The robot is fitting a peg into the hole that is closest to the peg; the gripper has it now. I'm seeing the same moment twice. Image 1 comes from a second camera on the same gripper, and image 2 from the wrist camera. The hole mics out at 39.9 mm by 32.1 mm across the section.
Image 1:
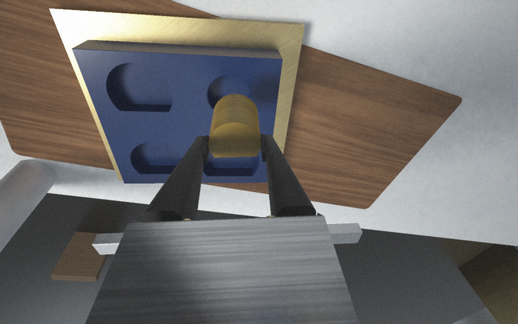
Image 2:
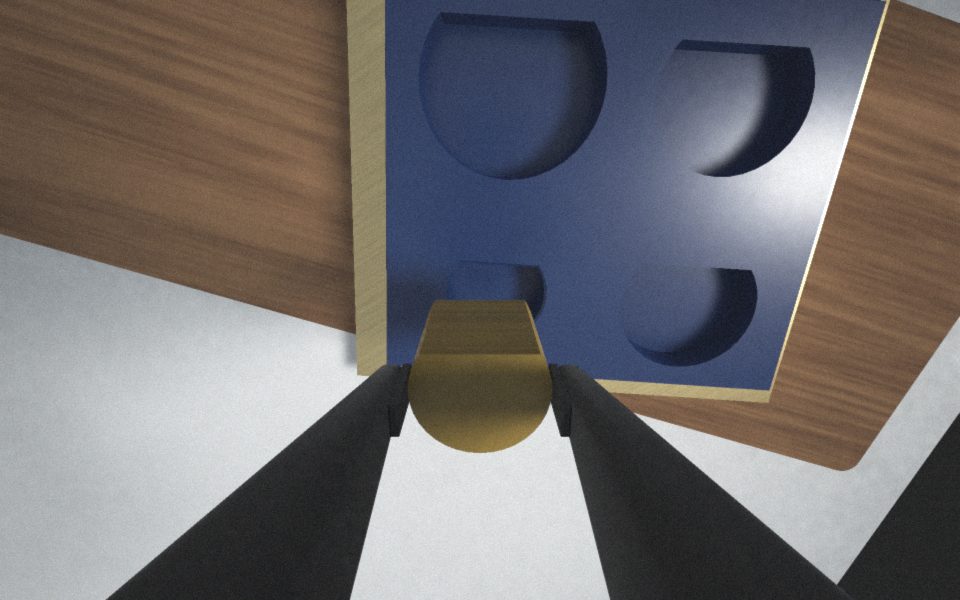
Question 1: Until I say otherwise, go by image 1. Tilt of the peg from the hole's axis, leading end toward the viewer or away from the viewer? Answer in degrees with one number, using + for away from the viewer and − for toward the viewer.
0
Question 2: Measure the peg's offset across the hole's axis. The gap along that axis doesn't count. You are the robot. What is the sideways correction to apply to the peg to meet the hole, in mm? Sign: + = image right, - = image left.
-6 mm
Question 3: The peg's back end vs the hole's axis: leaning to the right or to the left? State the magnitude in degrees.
1° left
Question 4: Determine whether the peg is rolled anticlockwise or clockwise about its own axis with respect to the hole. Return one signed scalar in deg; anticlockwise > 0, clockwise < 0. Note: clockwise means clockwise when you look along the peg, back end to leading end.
4
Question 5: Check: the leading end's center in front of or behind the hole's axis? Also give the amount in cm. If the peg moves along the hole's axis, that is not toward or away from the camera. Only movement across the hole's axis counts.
0.2 cm in front
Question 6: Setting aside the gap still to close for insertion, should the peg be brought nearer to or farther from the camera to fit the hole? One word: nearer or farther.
farther
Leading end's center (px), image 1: (235,114)
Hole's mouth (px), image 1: (229,97)
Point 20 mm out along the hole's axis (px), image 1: (229,107)
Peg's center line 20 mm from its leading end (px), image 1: (235,127)
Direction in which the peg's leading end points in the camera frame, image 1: [-0.06, -0.64, 0.77]
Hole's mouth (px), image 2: (496,293)
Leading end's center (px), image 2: (479,328)
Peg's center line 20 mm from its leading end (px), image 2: (479,353)
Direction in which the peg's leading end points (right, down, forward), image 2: [0.00, -0.31, 0.95]
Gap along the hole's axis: 3.6 cm
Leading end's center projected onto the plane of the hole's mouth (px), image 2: (482,296)
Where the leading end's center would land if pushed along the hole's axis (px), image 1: (235,96)
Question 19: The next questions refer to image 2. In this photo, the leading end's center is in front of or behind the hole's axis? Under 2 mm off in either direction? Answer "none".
none
